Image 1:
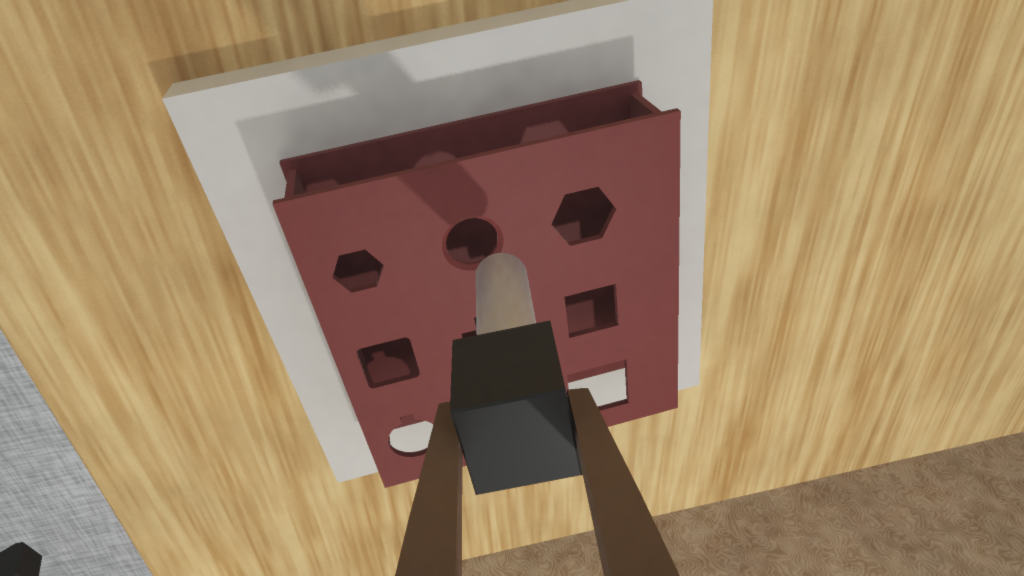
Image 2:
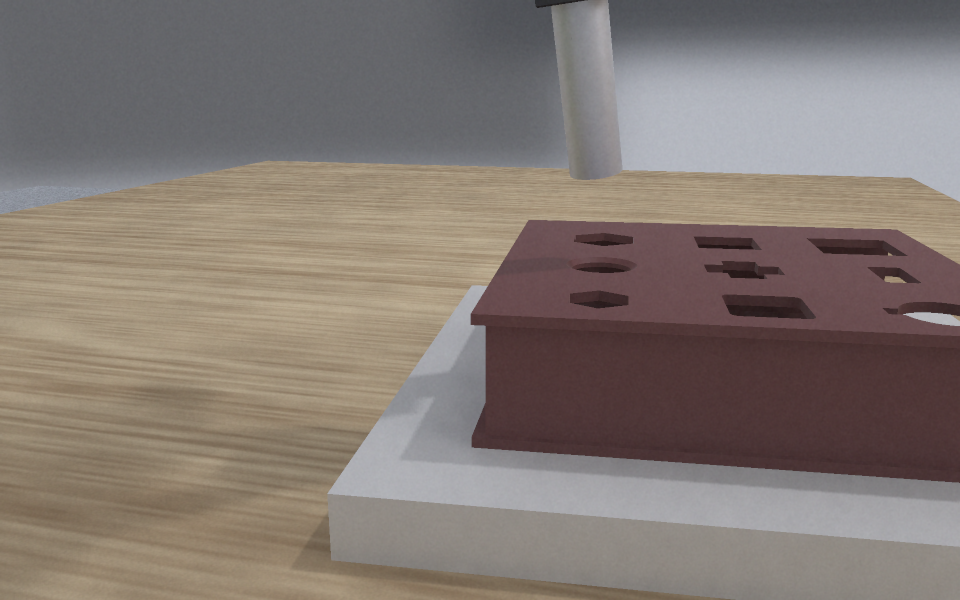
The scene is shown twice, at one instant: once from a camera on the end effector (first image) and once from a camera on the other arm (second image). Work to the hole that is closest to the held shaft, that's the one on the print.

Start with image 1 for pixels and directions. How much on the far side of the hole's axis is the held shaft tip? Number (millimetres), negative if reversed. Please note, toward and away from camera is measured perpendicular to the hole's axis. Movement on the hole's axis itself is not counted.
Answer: -2.2
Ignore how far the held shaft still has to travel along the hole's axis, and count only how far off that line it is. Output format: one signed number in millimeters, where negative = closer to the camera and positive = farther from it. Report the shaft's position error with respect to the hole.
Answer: -2.2
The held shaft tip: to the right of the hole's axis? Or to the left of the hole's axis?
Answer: Right
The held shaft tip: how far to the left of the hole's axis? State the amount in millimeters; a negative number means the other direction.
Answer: -5.0
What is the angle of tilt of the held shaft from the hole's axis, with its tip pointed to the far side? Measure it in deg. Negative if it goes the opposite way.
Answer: +8.5
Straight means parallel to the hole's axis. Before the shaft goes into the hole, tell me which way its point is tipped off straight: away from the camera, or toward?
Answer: Away
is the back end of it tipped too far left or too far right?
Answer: left
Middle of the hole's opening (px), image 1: (472, 243)
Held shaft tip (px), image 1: (501, 276)
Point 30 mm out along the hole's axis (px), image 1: (489, 289)
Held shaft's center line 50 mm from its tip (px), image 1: (510, 366)
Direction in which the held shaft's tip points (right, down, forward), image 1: [-0.05, -0.46, 0.88]
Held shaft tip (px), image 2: (596, 172)
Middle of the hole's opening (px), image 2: (601, 264)
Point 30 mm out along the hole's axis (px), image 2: (605, 169)
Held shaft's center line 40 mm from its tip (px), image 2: (582, 40)
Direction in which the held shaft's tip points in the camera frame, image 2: [0.15, 0.91, 0.38]
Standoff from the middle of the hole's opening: 28.5 mm
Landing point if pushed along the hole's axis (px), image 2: (592, 261)
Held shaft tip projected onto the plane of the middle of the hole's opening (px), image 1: (484, 233)
